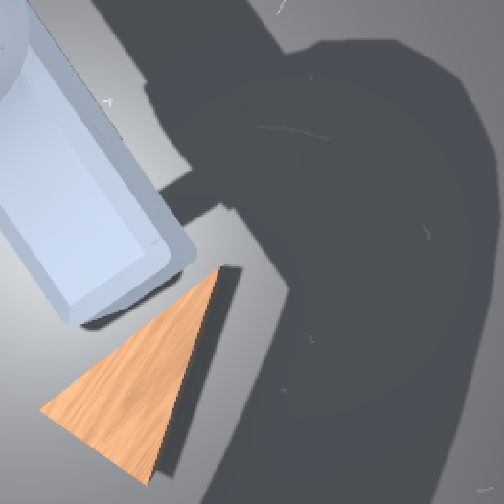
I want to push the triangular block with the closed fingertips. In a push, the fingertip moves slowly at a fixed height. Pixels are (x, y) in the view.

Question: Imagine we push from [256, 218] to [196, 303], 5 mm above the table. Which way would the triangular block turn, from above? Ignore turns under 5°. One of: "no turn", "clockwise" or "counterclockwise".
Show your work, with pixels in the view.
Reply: In the view, it goes mostly down.
The center of mass is at [140, 383]. Projected to the push's height, it's at [143, 380].
The push's line passes through the center of mass.
Pushing down, through the center of mass, slides it with almost no turn.
Answer: no turn
